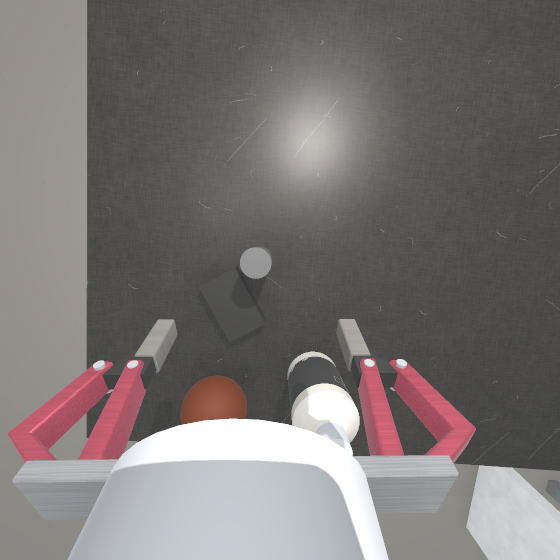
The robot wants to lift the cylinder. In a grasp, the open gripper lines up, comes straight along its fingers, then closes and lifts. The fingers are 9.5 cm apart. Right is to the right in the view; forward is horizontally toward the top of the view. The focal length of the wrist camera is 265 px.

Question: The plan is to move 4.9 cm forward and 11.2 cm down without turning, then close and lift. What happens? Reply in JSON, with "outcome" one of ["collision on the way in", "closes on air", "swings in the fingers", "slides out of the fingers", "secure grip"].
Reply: {"outcome": "secure grip"}

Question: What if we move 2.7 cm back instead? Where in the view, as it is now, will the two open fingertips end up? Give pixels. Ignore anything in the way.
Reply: (178, 371) and (335, 370)

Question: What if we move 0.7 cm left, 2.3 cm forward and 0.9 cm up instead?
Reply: (154, 291) and (328, 291)

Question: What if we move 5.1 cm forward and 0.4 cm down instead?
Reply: (174, 240) and (338, 240)

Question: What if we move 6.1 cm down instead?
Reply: (203, 304) and (319, 304)
